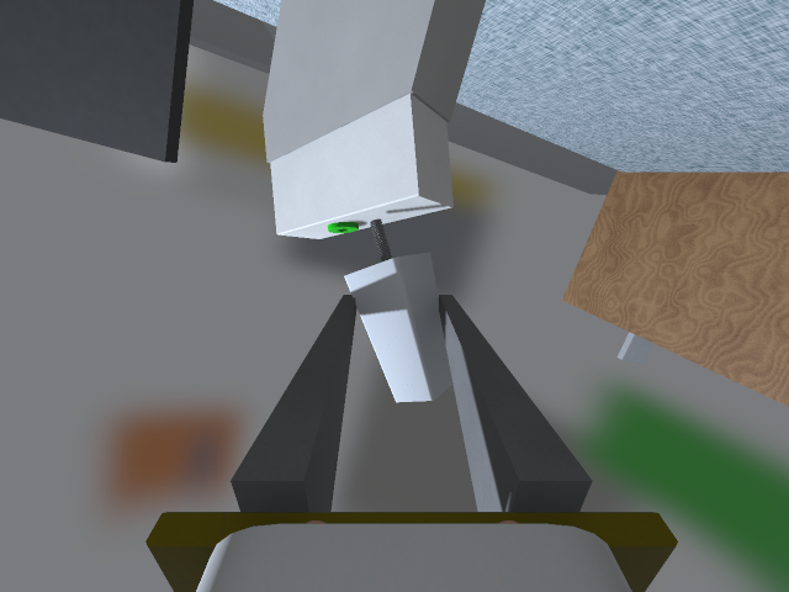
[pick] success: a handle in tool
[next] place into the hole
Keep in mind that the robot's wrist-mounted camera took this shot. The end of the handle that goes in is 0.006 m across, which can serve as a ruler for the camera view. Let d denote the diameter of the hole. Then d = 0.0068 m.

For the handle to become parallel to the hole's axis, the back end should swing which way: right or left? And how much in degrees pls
left, 11.3 deg
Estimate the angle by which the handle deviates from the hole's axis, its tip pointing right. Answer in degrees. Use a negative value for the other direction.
-11.3
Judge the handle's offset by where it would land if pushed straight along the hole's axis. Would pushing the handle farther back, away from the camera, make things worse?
No
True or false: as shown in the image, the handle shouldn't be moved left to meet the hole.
False
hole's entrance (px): (343, 230)
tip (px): (375, 220)
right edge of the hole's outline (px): (349, 229)
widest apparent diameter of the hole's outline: 13 px
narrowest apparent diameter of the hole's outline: 2 px
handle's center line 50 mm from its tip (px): (404, 322)
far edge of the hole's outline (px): (343, 231)
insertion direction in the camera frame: [-0.09, -1.00, -0.01]
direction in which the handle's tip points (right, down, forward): [-0.28, -0.96, -0.01]
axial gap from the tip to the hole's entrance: 0.7 mm
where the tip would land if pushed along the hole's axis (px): (375, 219)
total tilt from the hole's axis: 11.3 deg
